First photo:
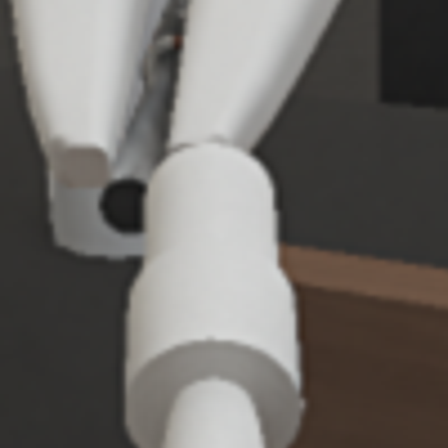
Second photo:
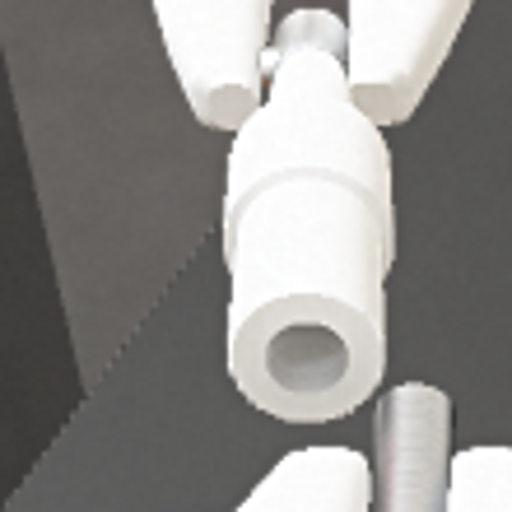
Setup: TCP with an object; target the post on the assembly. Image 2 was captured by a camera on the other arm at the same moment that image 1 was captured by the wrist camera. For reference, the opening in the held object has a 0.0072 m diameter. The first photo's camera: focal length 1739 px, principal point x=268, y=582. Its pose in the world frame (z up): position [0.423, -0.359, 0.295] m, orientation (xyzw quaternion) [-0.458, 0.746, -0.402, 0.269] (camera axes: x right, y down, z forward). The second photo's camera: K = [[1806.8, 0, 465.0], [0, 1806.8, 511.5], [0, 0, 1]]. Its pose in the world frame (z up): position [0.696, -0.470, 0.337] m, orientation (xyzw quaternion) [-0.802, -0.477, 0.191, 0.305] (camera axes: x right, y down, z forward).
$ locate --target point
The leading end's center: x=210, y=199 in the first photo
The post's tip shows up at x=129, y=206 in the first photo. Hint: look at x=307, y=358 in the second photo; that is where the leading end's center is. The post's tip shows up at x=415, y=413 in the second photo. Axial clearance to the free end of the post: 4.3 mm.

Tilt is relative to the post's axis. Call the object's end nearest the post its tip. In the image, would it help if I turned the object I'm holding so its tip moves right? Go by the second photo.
No
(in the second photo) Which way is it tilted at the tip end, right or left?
right
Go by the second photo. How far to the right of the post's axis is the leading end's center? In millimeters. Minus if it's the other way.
-9.6
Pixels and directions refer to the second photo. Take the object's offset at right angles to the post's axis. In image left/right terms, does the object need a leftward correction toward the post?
No
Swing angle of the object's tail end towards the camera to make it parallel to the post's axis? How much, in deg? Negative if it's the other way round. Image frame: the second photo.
11
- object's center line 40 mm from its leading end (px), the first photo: x=213, y=433
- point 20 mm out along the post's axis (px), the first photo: x=104, y=278
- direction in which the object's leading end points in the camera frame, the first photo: [-0.03, -0.69, 0.73]
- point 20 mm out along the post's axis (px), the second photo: x=424, y=262
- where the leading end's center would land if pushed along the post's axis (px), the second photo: x=303, y=393
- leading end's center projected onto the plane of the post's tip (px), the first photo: x=213, y=185
